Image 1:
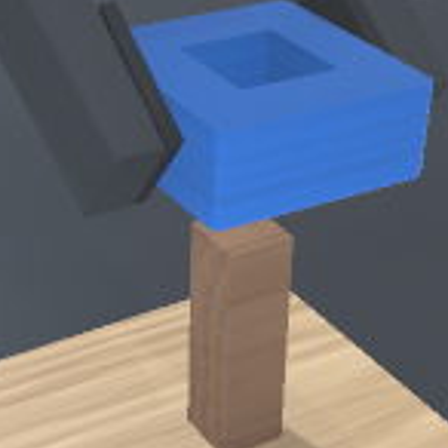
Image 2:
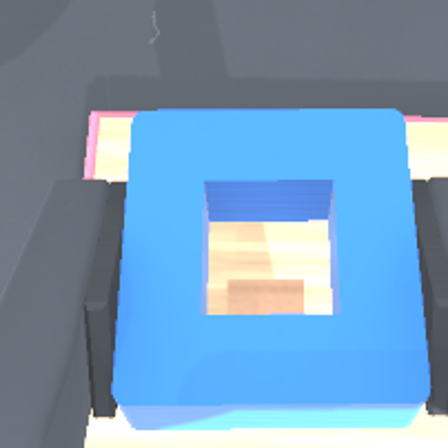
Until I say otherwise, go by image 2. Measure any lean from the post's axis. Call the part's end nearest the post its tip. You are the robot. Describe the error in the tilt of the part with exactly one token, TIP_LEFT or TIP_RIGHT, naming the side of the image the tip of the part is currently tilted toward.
TIP_RIGHT

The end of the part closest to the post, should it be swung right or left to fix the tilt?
It should be swung left.

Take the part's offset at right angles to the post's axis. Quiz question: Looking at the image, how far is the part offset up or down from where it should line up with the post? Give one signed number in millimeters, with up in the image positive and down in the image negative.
+0.9 mm

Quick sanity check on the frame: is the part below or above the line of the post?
Above

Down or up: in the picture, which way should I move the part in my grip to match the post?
down
